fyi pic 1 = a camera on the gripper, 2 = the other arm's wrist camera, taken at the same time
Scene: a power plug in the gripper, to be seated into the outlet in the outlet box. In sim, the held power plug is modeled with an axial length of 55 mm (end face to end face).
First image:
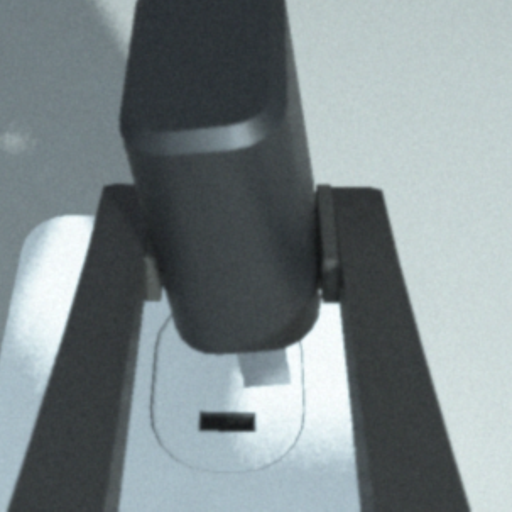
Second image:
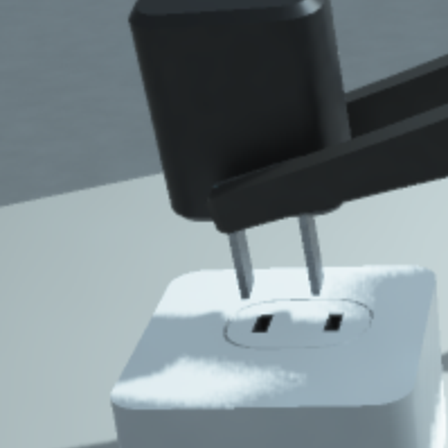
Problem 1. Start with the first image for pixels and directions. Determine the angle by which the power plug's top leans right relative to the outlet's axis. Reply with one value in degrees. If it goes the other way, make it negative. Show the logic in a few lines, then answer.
Lower end at (267, 341)
50 mm back along its center line: (210, 71)
If it were straight, that would be at (276, 78)
The difference has a component of 66.0 px left
At about 8.81 px/mm, that's 66.0 / 8.81 = 7.5 mm
Its top leans asin(7.5 / 50) = 9° that way, so its lower end points right
So: -9

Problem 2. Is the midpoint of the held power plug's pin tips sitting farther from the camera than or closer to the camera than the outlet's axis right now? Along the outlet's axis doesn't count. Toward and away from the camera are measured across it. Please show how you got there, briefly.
The first image: lower end at (267, 341), outlet at (228, 377)
The second image: lower end at (283, 289), outlet at (298, 323)
Let g be the gap along the axis, d the offset away from the first image's camera, and s the offset to the right in the first image
s ≈ 5.4 mm
In the first image it looks 4.6 mm out along the axis: 0.52 g + 0.85 d - 0.03 s = 4.6
In the second image it looks 6.1 mm out along the axis: 0.91 g + 0.08 d + 0.4 s = 6.1
Solving: g = 4.1 mm, d = 3.1 mm
So: farther

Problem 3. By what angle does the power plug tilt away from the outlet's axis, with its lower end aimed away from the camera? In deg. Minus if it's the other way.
-2

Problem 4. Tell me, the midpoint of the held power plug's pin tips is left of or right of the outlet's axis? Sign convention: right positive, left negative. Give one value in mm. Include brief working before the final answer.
Lower end at (267, 341), outlet at (228, 377)
Gap along the axis ≈ 4.1 mm
Pushed straight in, it lands at (267, 358)
Its miss has a component of 38.9 px right
Scale that way ≈ 7.16 px/mm
Offset = 38.9 / 7.16 = 5.4 mm
So: 5.4
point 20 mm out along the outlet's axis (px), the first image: (227, 288)
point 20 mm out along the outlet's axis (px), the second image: (285, 215)
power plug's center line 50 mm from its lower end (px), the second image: (232, 21)
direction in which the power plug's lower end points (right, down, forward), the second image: [0.09, 0.77, 0.63]
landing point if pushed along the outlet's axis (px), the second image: (285, 310)
